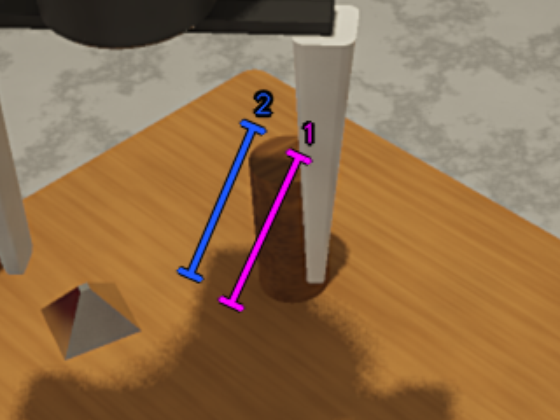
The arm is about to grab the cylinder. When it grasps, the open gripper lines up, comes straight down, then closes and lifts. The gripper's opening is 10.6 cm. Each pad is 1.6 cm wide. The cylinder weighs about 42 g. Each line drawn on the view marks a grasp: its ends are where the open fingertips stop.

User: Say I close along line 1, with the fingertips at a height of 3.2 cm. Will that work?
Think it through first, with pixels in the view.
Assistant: Open fingertips: [231, 303] and [298, 156]
Way in: clear.
The fingers overlap it by 4.3 cm from their tips.
Width at the pads: 3.2 cm
Once gripped, the pads press on it about 15° from head-on.
Weight: about 42 g
Center of mass: [290, 220], 1.2 cm horizontally from the middle of where it's gripped
The pads can hold that.
Answer: Yes
